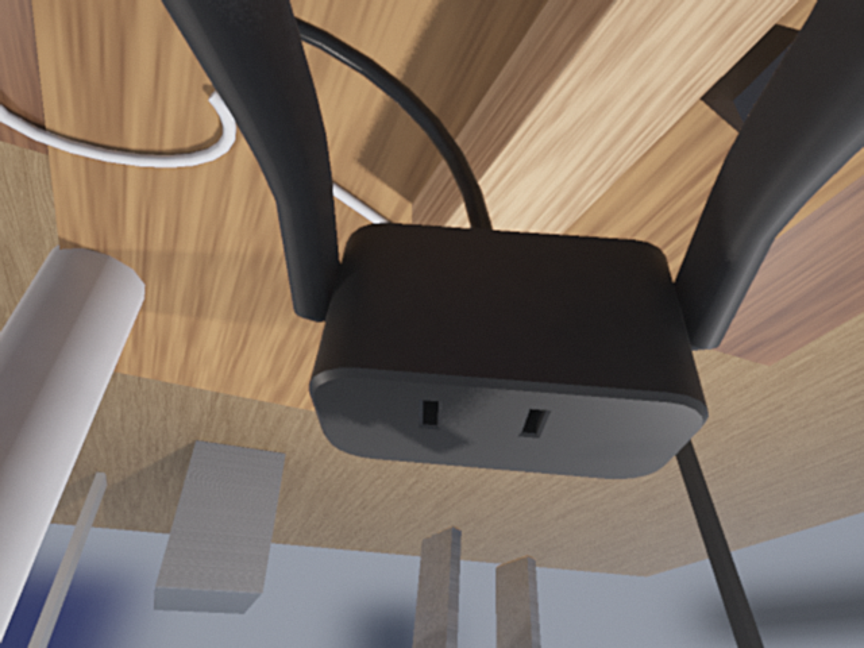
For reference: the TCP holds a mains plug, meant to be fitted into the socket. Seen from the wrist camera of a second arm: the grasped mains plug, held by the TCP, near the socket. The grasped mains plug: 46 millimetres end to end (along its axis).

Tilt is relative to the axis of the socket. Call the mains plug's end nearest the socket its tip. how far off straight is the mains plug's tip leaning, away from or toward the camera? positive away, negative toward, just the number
+7°
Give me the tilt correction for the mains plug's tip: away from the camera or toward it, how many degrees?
Toward the camera, 7°
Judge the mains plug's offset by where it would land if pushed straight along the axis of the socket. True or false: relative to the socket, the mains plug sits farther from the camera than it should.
True
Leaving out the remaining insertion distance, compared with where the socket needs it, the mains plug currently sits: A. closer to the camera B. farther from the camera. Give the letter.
B
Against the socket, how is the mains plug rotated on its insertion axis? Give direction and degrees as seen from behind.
Clockwise 35°
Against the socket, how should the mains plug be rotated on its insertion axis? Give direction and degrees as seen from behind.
Anticlockwise 35°
